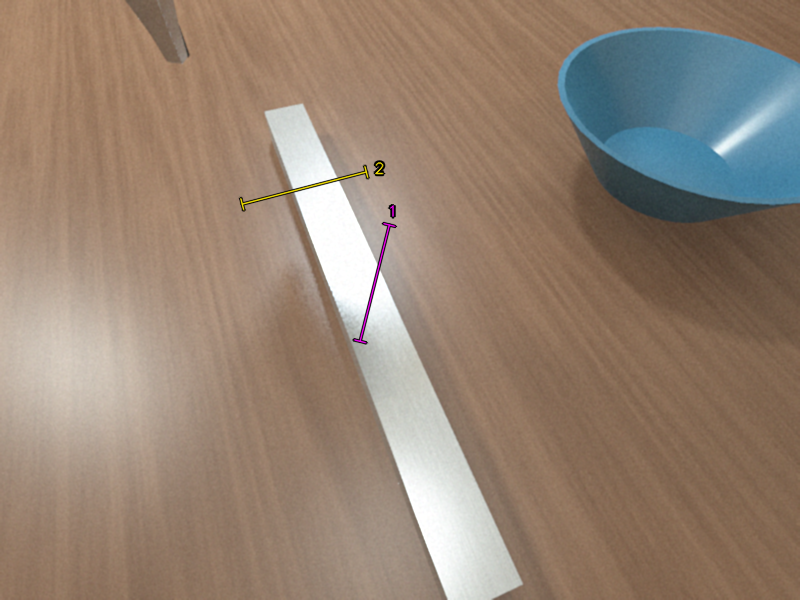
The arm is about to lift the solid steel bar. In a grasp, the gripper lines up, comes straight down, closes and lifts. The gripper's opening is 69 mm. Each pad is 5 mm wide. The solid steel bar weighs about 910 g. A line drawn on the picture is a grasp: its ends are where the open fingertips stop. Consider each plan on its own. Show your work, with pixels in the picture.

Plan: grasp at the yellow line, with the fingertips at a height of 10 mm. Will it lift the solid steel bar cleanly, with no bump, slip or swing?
Open fingertips: (242, 204) and (366, 172)
Way in: clear.
The fingers overlap it by 9 mm from their tips.
Width at the pads: 22 mm
Once gripped, the pads press on it head-on.
Weight: about 910 g
Center of mass: (354, 286), 72 mm horizontally from the middle of where it's gripped
That's more twist than the pads can resist.
Answer: No.

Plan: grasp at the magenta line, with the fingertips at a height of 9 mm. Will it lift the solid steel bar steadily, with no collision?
Open fingertips: (360, 341) and (389, 224)
Way in: a finger hits the solid steel bar at (363, 333).
Answer: No.
